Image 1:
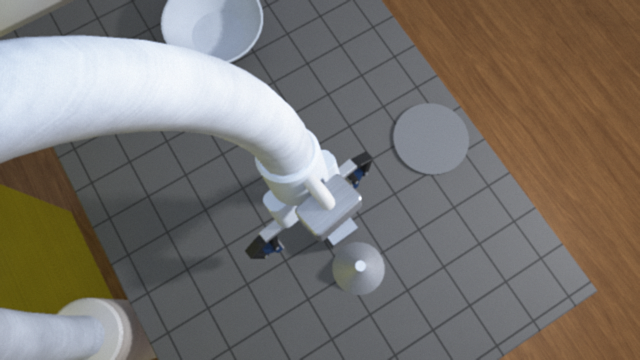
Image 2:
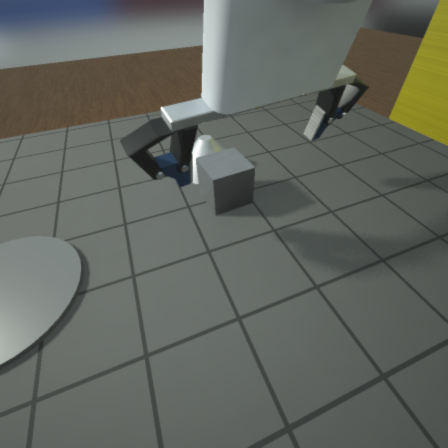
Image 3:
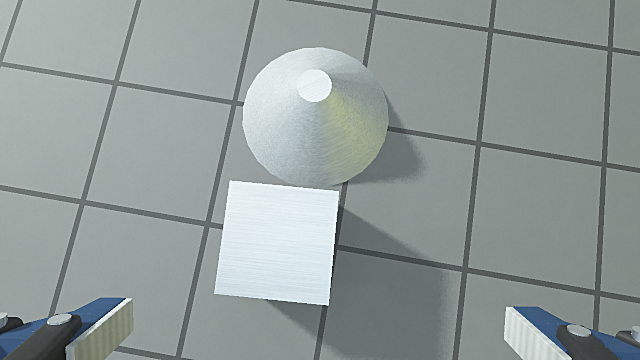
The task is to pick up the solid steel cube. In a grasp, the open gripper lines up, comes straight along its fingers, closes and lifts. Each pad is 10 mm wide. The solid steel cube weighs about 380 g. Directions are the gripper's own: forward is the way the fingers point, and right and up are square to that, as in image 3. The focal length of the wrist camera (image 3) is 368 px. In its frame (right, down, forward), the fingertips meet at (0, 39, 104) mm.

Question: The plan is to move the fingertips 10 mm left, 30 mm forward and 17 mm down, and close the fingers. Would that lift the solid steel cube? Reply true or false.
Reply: false

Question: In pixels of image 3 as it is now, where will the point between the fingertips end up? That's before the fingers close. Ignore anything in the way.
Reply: (290, 324)

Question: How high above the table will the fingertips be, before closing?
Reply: 15 mm

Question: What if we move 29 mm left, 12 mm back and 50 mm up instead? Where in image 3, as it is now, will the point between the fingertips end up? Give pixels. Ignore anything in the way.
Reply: (200, 137)
